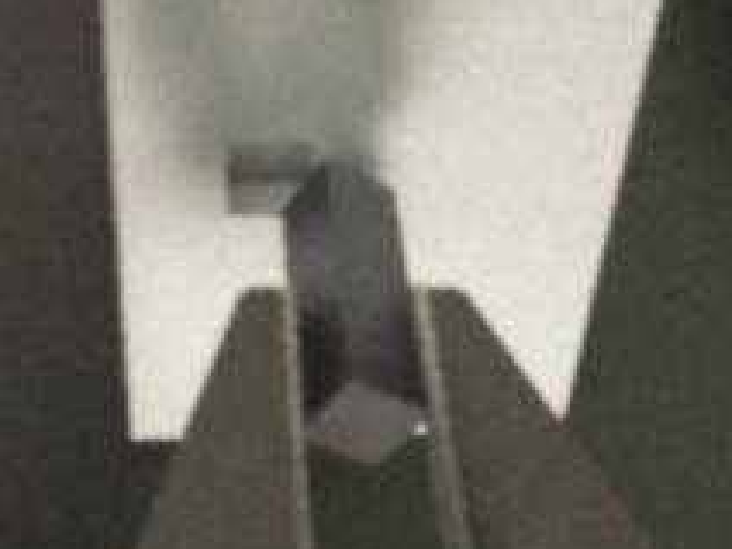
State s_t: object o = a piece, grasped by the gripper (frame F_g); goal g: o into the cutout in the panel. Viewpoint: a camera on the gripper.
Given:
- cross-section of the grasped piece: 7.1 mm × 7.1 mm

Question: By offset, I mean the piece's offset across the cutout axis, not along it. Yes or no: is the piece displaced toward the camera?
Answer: No
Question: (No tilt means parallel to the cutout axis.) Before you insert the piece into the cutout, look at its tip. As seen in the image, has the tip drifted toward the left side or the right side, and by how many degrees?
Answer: The right side, 2 degrees
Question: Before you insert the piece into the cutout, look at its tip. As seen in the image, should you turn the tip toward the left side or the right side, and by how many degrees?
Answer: The left side, 2 degrees
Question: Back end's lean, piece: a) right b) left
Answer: b
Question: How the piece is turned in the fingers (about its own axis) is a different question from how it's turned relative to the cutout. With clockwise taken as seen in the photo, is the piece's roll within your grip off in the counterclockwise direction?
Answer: No
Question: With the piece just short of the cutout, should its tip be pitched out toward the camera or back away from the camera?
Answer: Back away from the camera
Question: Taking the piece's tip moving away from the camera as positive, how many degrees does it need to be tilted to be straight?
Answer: 6°
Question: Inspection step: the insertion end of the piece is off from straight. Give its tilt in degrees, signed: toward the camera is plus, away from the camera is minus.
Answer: 6°
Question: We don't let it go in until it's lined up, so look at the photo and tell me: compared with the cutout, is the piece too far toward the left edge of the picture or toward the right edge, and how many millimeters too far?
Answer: Toward the right edge, 5 mm
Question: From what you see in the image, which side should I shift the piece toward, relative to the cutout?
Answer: The left
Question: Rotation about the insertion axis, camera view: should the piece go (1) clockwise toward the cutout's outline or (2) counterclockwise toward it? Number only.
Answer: 2
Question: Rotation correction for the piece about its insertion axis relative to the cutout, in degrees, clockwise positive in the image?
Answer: -30
